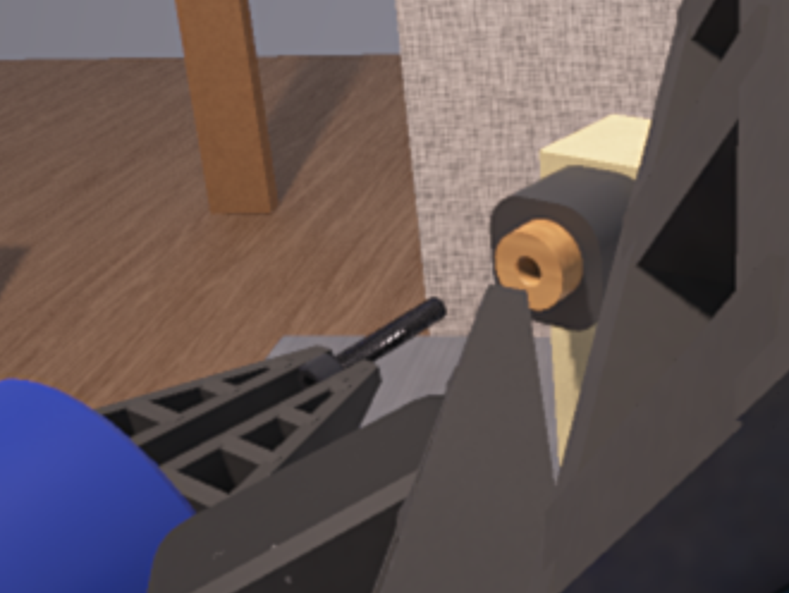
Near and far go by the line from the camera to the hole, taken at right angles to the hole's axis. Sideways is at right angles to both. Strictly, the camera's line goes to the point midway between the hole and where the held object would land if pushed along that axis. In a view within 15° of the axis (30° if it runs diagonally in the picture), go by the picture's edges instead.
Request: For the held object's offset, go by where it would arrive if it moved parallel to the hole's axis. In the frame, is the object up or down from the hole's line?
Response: It's up from the line in the frame.
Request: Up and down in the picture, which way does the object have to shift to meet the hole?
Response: Down
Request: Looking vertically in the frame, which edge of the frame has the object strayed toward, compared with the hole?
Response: The top edge
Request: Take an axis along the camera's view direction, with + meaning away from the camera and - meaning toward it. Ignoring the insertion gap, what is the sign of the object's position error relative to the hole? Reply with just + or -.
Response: +
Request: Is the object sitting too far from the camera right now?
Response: Yes
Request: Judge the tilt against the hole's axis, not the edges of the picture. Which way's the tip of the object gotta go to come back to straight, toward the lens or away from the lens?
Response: Away
